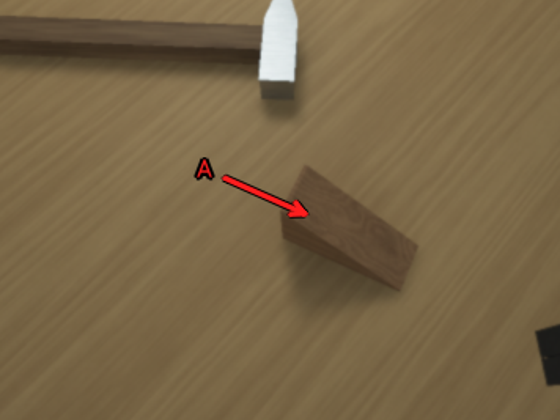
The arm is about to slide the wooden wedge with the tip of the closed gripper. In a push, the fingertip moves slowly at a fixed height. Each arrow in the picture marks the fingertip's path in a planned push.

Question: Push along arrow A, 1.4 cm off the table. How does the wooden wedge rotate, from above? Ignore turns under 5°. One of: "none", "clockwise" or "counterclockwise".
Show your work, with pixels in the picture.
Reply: The push goes from [224, 178] to [304, 213].
In the picture, it goes mostly right.
The center of mass is at [335, 226].
The push's line passes through the center of mass.
Pushing right, through the center of mass, slides it with almost no turn.
Answer: none
